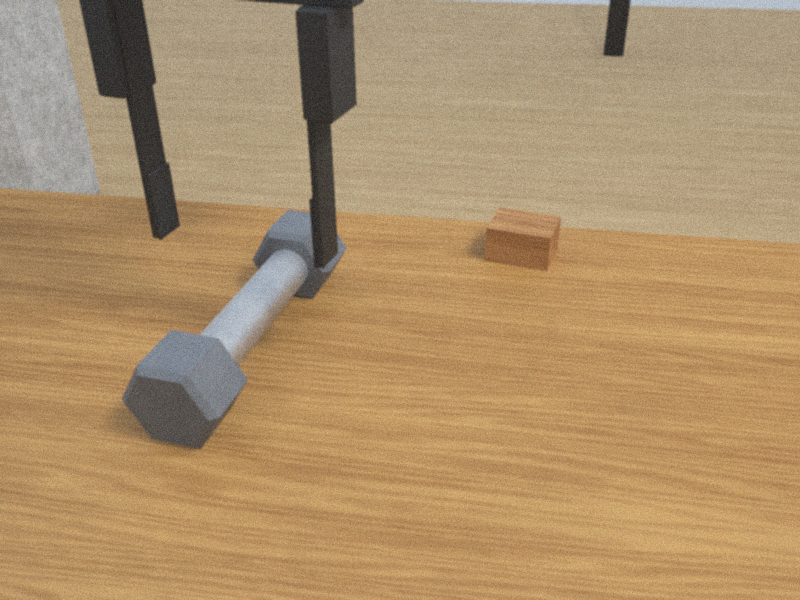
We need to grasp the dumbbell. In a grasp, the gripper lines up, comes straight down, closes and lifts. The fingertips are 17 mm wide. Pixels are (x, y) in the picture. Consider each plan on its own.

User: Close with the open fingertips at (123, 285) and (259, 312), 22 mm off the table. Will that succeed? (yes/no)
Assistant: no

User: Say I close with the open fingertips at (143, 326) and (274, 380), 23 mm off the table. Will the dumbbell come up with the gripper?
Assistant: No
